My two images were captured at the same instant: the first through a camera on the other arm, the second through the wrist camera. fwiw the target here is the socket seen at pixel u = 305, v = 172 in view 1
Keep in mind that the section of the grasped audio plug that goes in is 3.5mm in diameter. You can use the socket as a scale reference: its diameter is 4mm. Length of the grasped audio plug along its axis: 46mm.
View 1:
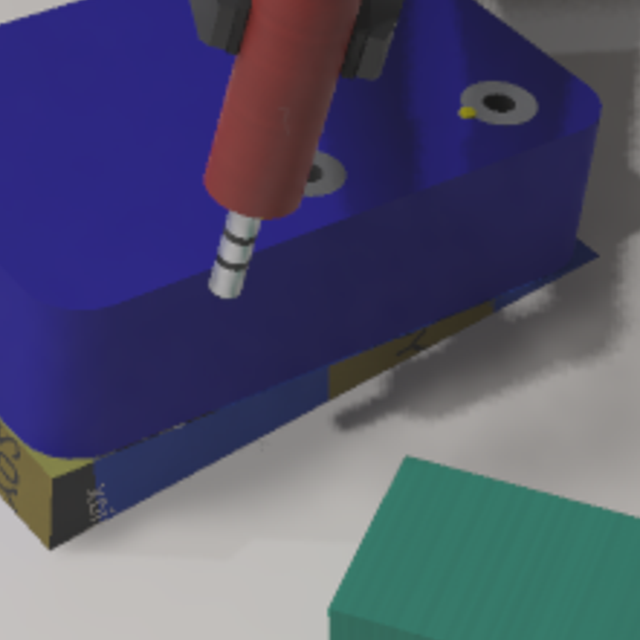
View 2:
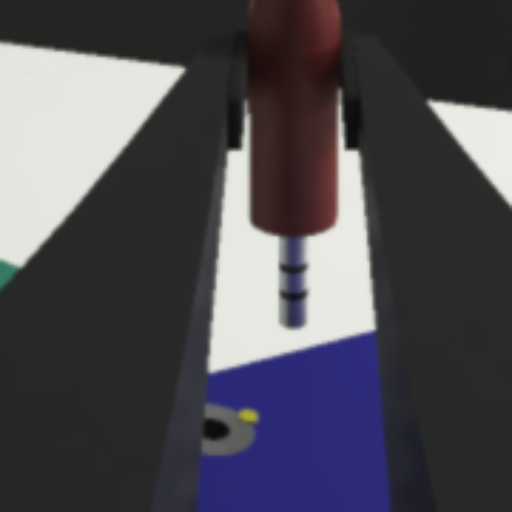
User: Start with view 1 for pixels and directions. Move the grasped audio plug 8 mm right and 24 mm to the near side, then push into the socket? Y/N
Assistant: No. That move goes the wrong way. Swing the grasped audio plug's tail end 8.4° left, pivoting on its tip. Shift the grasped audio plug 8 mm right and 24 mm to the far side. Then push it straight in.
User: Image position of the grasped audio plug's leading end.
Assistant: [223, 291]
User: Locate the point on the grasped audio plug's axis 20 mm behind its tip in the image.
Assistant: [266, 141]
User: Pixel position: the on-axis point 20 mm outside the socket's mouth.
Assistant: [322, 22]
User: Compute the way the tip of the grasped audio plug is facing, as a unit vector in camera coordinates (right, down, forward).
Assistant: [-0.22, 0.72, 0.66]
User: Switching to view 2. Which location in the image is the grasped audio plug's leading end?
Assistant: [293, 325]
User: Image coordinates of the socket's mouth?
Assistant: [211, 429]
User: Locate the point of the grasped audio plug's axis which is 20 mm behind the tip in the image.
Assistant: [293, 170]
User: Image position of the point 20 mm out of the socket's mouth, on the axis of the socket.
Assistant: [236, 257]
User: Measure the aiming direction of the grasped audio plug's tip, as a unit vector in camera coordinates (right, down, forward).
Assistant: [0.00, 0.96, 0.28]
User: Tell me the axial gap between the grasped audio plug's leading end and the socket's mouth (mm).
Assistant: 0
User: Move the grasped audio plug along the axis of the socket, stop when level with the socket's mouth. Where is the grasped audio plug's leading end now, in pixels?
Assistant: [293, 328]
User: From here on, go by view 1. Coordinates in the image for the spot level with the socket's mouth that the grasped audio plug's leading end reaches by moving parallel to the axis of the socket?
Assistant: [223, 293]
